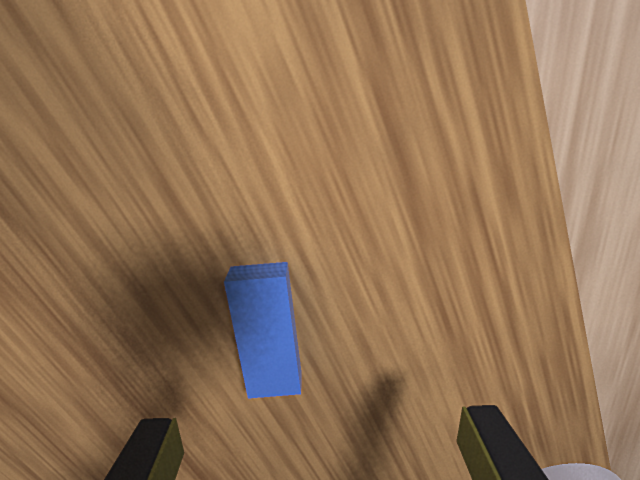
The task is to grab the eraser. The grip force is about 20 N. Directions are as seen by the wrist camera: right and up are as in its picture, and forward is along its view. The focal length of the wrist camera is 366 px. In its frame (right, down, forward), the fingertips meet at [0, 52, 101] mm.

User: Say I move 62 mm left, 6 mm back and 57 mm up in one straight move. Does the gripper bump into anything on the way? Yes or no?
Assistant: No
